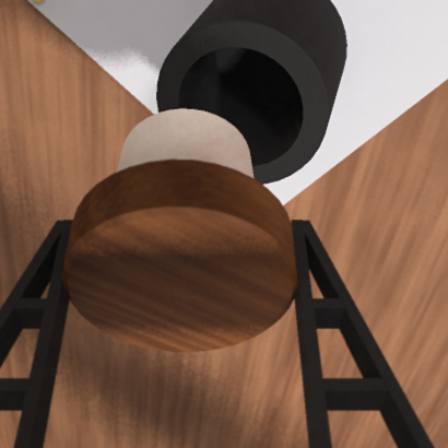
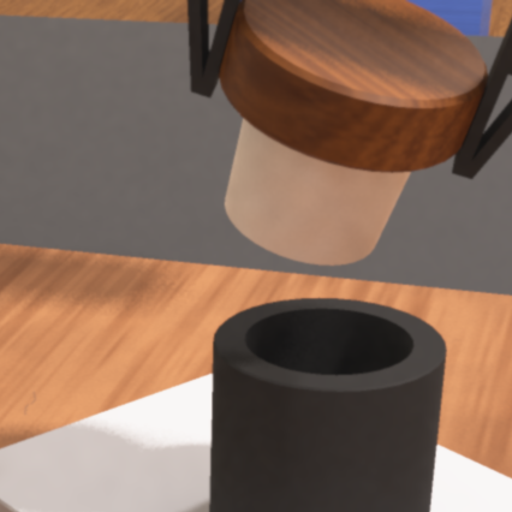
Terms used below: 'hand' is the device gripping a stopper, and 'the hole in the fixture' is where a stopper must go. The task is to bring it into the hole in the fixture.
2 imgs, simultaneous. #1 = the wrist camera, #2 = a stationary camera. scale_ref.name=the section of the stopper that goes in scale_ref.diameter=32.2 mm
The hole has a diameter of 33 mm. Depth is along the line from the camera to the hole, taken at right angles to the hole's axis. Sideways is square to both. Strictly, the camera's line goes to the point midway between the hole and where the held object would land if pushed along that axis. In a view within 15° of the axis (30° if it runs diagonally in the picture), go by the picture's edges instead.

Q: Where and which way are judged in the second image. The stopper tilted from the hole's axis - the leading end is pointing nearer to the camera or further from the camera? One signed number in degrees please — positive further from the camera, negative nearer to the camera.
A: 12

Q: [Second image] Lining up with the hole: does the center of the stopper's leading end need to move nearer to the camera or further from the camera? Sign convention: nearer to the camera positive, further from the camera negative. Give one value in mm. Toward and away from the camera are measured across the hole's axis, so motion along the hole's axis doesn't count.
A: -1.2

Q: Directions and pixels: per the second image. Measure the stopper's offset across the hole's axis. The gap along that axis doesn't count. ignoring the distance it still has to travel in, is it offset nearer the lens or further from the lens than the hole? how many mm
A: nearer the lens, 1.2 mm

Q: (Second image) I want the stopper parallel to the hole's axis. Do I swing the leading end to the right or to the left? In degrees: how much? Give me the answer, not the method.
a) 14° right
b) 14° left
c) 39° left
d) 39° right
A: a

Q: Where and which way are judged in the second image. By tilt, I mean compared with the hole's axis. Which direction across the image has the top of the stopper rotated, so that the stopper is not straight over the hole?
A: Right

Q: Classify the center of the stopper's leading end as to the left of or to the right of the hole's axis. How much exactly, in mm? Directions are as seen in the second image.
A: Left, 6.6 mm
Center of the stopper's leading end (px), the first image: x=186, y=161
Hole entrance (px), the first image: x=239, y=110
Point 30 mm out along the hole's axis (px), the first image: x=207, y=170
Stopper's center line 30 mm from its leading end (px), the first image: x=182, y=261
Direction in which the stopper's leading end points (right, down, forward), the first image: [0.00, -0.76, 0.64]
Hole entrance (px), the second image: x=328, y=340
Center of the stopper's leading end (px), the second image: x=300, y=219
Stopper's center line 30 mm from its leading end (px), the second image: x=350, y=77
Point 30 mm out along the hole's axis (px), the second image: x=337, y=193
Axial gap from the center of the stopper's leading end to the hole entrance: 25.2 mm
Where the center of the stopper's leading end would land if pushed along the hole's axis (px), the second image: x=294, y=341
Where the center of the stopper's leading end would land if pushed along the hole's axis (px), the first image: x=215, y=113
